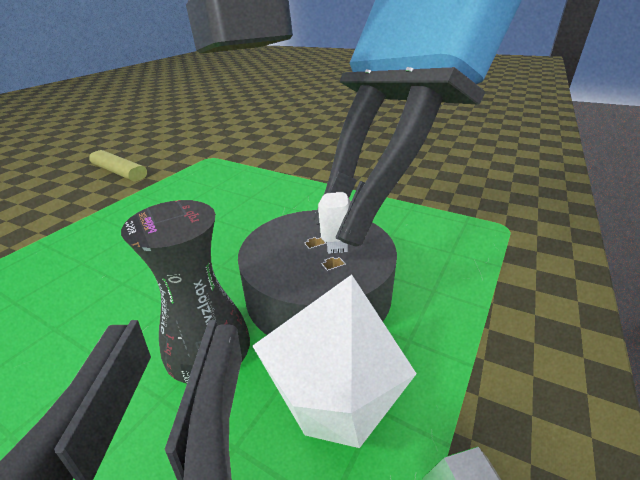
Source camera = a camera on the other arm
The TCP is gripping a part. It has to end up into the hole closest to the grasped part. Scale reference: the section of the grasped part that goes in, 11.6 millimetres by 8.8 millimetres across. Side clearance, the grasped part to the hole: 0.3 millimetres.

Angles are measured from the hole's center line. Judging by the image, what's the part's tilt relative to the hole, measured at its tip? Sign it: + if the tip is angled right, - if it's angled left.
2°
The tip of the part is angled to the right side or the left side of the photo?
It is angled to the right side.
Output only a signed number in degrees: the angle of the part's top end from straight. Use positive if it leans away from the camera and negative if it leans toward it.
-16
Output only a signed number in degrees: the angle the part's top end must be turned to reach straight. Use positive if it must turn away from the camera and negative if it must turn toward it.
16
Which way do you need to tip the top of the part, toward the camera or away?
away
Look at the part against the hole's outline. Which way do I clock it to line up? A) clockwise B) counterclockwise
B
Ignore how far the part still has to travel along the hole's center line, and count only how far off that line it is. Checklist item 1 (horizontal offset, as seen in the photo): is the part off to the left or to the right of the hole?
Right
